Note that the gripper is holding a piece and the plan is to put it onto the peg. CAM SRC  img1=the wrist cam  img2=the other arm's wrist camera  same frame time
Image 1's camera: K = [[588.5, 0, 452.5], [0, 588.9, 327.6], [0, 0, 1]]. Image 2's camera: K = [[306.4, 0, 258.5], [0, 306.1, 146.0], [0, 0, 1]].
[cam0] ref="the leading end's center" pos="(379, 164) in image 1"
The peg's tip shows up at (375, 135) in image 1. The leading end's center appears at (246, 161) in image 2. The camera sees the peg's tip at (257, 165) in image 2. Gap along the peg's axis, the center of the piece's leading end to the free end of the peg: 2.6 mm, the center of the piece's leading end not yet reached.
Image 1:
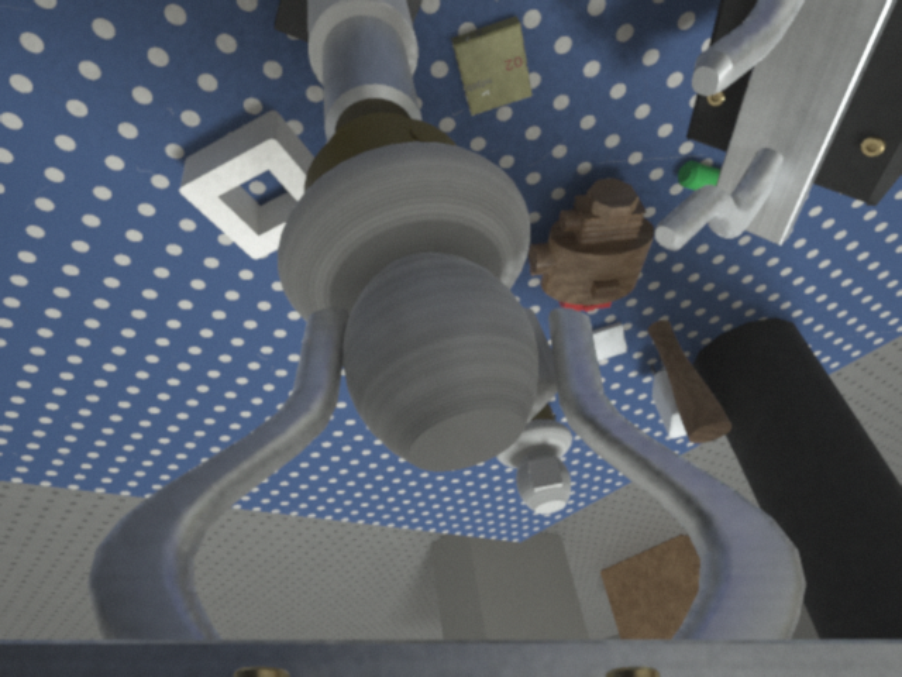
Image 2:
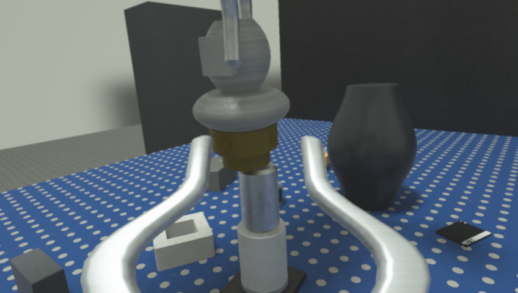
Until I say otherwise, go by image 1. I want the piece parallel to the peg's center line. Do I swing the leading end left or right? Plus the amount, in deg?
right, 6.0°
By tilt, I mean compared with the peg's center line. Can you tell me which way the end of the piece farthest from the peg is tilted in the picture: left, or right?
Right
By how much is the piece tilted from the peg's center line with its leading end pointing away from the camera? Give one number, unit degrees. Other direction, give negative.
-0.6
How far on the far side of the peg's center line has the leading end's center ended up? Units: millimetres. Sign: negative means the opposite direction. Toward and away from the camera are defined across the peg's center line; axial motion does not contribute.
6.2
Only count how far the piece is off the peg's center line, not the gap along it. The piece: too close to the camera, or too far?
Too far
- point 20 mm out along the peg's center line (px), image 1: (382, 189)
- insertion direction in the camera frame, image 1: [-0.16, -0.77, 0.62]
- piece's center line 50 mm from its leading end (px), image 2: (238, 72)
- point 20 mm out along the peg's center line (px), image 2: (255, 131)
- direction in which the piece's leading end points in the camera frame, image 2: [0.07, 0.93, 0.35]
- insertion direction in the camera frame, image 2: [0.06, 0.97, 0.25]
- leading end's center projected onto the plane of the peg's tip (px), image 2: (246, 165)
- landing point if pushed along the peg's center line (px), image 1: (378, 157)
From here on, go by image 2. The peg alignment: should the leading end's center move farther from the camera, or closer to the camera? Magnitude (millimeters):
closer, 0.5 mm
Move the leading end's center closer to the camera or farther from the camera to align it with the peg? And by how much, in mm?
closer, 0.5 mm
